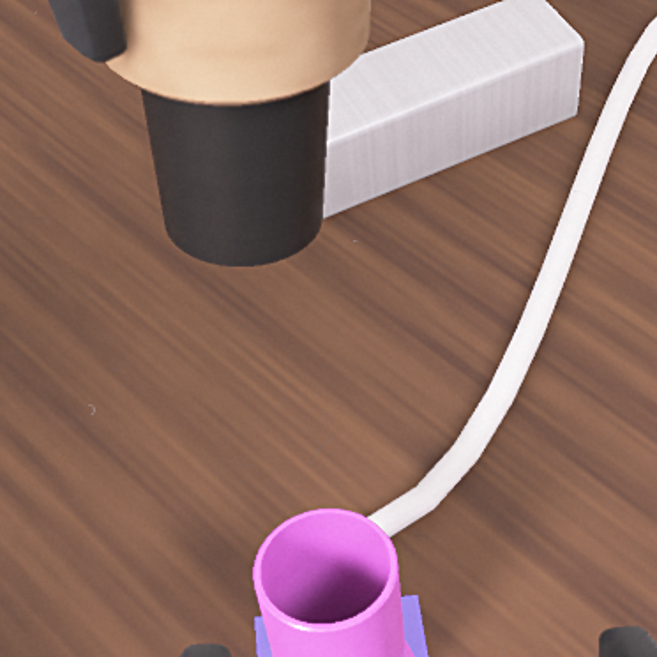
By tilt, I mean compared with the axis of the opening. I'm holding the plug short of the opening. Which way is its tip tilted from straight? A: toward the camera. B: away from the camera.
A
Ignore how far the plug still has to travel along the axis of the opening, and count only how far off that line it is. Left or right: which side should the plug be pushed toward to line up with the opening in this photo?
right
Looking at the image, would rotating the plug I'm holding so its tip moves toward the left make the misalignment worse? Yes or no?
Yes
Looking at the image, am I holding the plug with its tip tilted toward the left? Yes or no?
Yes
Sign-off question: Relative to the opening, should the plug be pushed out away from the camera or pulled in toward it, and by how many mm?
In toward the camera, 5.5 mm
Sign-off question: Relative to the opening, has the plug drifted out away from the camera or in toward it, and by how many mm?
Out away from the camera, 5.5 mm
